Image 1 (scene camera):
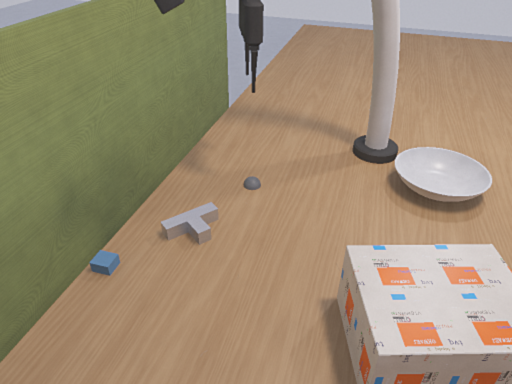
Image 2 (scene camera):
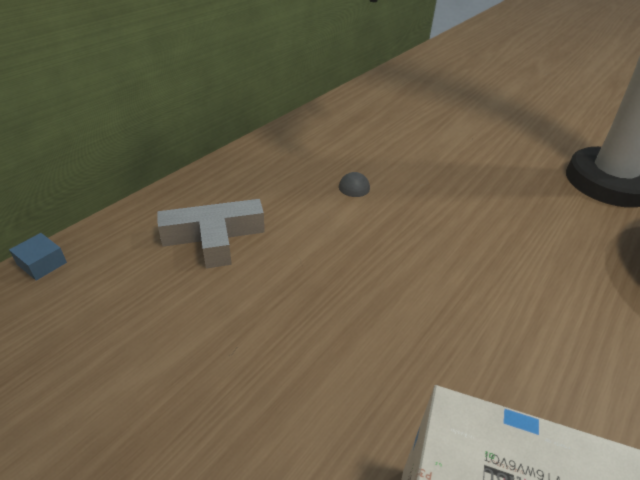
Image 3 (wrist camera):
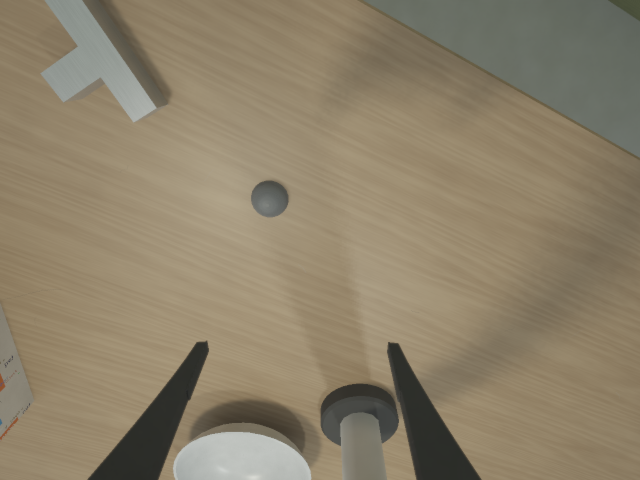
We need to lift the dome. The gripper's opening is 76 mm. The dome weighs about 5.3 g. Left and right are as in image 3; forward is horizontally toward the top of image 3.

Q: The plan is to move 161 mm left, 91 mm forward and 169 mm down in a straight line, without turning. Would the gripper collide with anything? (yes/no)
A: yes
